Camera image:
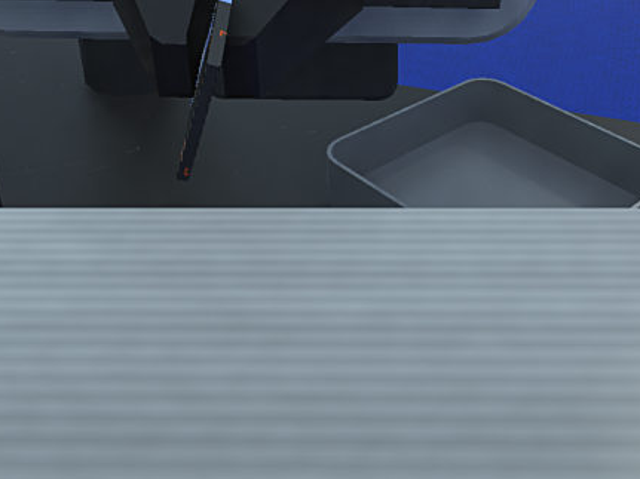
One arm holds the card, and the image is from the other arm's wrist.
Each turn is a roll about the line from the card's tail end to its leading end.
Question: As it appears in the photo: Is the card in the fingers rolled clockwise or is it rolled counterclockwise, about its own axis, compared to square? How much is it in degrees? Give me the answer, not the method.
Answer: 18 degrees clockwise
